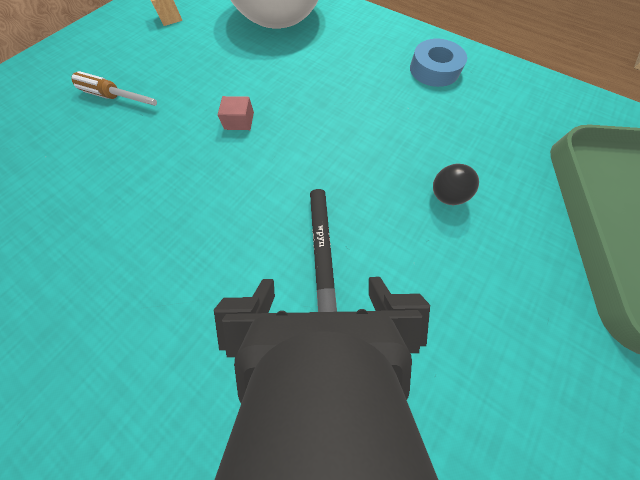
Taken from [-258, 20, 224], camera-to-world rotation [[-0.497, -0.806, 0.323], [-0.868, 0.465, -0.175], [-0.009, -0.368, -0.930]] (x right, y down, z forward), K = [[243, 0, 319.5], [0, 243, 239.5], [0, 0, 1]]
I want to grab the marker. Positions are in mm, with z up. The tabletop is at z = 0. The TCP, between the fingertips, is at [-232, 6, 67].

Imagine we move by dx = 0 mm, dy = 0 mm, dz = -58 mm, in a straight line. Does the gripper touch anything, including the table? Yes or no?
No

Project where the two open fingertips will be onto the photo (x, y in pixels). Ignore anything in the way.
[286, 299] and [356, 298]

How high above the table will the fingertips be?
10 mm

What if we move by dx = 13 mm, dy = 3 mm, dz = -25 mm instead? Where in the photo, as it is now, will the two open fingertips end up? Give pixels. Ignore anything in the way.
[270, 280] and [349, 278]
